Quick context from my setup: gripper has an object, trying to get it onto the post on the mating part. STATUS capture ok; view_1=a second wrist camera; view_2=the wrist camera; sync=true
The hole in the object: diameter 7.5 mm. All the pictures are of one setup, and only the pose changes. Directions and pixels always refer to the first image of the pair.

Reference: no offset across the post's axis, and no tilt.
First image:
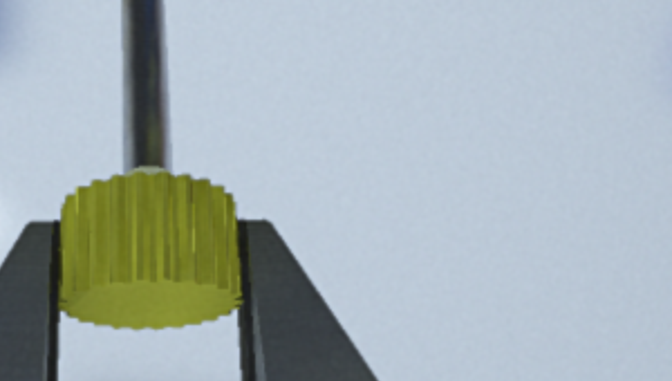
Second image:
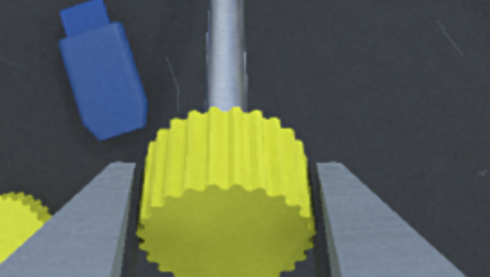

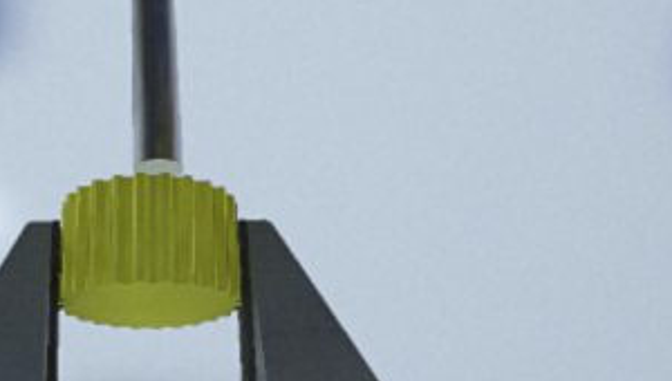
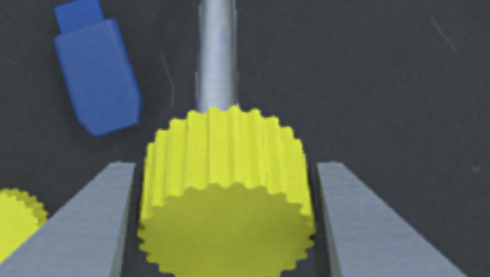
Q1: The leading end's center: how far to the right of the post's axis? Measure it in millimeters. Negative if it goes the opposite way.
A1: -1
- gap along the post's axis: 6 mm

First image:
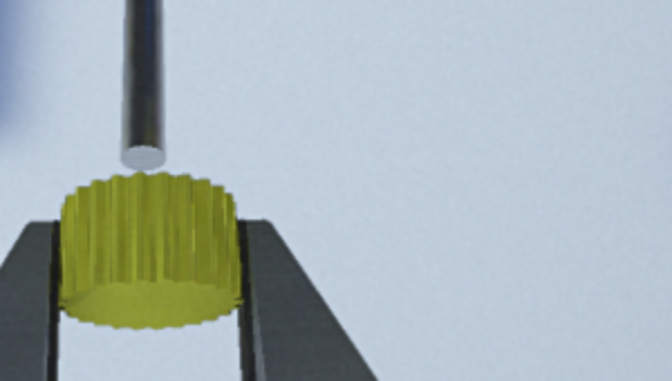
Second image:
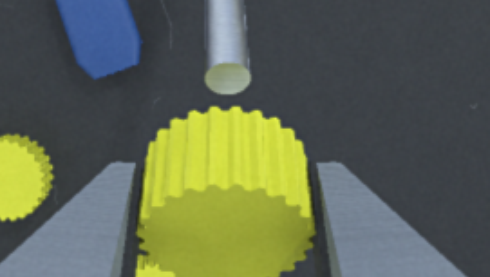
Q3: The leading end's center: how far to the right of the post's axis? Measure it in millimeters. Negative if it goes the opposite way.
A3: +1
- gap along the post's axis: 12 mm

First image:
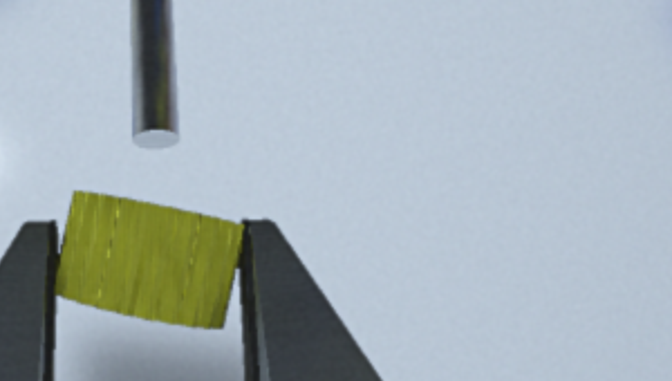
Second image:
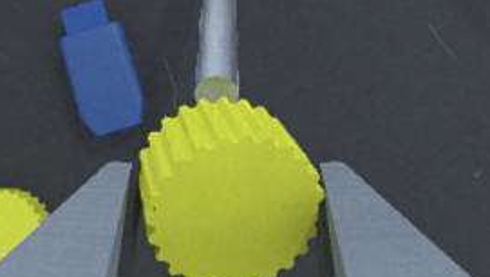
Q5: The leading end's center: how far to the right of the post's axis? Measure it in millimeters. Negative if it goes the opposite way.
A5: 0
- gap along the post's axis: 13 mm

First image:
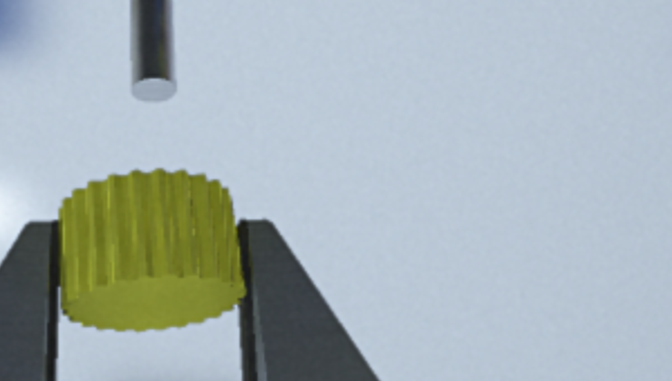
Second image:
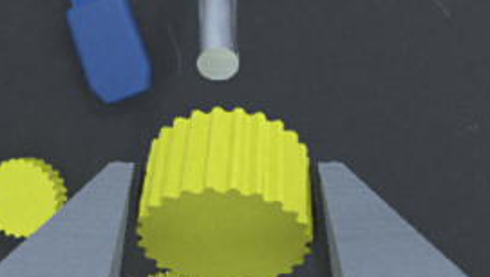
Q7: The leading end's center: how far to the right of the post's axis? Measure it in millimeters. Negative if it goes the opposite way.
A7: -1
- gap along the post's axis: 21 mm
